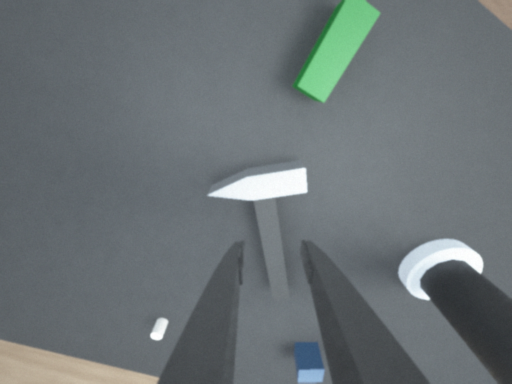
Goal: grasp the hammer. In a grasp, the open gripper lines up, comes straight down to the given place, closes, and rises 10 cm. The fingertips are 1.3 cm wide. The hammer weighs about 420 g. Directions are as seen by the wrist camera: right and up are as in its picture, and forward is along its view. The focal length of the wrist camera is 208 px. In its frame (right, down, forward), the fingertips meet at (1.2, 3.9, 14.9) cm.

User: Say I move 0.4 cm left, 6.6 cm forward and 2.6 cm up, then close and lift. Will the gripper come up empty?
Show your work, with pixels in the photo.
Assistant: Open fingertips: (244, 205) and (283, 204)
Their height above the table: 2.2 cm
Way in: clear.
Between the pads: nothing. They close 0.1 cm to the side of it.
Answer: Yes
